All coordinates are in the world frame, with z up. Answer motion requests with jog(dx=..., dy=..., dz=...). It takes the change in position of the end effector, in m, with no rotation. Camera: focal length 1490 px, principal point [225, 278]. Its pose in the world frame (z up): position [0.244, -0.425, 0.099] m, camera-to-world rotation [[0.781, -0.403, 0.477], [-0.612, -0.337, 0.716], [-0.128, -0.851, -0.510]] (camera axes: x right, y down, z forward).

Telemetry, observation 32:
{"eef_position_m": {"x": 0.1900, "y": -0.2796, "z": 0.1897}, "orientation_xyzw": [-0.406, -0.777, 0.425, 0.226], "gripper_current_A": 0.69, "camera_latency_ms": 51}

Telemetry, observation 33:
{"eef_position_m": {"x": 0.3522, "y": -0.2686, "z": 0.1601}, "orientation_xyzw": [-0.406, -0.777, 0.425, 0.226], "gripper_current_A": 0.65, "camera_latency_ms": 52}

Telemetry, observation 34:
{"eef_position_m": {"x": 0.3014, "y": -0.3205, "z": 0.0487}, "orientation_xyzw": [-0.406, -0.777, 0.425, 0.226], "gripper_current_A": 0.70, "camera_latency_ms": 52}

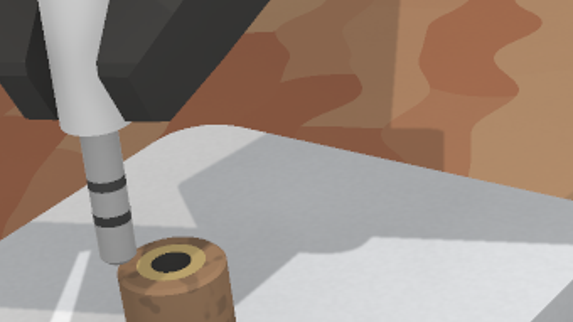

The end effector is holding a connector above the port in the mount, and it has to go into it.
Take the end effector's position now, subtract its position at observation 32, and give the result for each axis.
{"x": 0.1114, "y": -0.0409, "z": -0.1410}

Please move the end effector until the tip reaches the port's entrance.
jog(dx=0.0045, dy=-0.0017, dz=-0.0018)
